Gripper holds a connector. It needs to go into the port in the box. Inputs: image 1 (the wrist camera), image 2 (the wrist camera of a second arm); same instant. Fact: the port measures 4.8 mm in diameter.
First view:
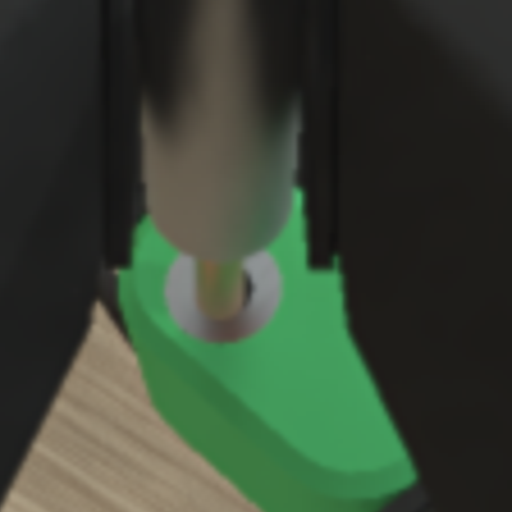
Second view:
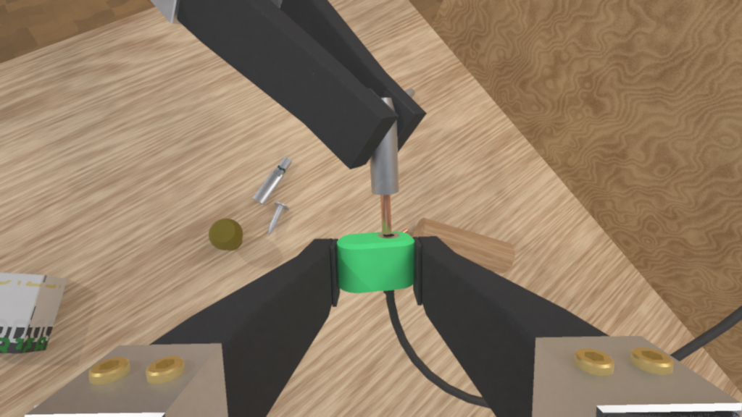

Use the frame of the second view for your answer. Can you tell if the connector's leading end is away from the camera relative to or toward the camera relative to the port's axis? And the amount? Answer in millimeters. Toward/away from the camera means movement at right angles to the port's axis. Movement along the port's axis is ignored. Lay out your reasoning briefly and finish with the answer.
The second view: tip at (386, 234), port at (388, 235)
The first view: tip at (219, 299), port at (223, 288)
Let g be the gap along the axis, d the offset away from the second view's camera, and s the offset to the right in the second view
s ≈ -0.7 mm
In the second view it looks 0.5 mm out along the axis: 0.96 g + 0.28 d = 0.5
In the first view it looks -0.5 mm across the axis (right is positive): -0.93 d - 0.36 s = -0.5
Solving: g = 0.3 mm, d = 0.8 mm
Final answer: away, 0.8 mm
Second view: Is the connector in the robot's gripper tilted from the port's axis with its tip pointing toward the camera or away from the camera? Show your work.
If it were straight, the connector would be seen about 74° from end-on
It's seen about 69° from end-on
Its rear end leans 74 - 69 = 5° toward the camera, so its tip points away from the camera
Final answer: away
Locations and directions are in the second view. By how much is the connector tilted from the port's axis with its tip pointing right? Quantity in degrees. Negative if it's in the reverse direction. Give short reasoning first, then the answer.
Tip at (386, 234)
50 mm back along its center line: (381, 107)
If it were straight, that would be at (386, 107)
The difference has a component of 4.9 px left
At about 2.66 px/mm, that's 4.9 / 2.66 = 1.8 mm
Its rear end leans asin(1.8 / 50) = 2° that way, so its tip points right
Final answer: 2
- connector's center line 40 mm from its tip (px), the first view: (220, 37)
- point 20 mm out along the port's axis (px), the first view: (198, 173)
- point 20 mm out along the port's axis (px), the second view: (388, 186)
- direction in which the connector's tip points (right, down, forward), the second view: [0.05, 0.96, 0.29]
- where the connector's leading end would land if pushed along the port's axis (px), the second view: (386, 234)
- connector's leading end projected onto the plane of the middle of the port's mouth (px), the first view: (219, 301)
